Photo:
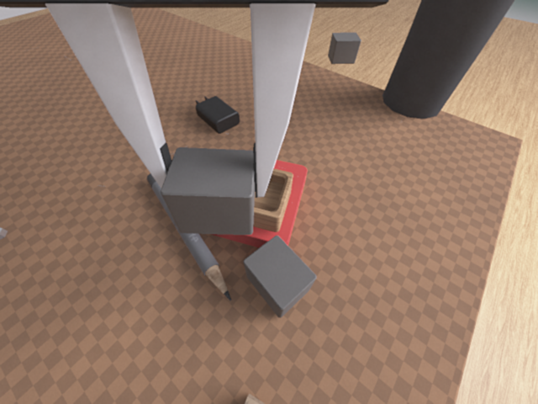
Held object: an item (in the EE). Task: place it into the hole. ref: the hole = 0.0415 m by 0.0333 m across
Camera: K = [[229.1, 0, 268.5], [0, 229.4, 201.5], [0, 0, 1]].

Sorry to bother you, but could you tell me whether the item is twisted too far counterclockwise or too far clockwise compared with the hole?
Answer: Counterclockwise
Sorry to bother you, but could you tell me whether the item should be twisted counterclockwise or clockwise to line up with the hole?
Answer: Clockwise
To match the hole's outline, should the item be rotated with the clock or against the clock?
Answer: with
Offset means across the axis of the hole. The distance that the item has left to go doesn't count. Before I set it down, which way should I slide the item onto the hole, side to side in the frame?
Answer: Right
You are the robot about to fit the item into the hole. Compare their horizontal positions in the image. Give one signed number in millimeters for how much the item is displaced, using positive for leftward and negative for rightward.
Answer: +24 mm
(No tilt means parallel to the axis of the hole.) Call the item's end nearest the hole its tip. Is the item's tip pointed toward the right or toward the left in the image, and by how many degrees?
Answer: Toward the left, 3.6°
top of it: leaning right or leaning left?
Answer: right
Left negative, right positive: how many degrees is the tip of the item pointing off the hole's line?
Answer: -3.6°
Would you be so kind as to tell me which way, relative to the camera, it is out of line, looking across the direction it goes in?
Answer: Toward the camera
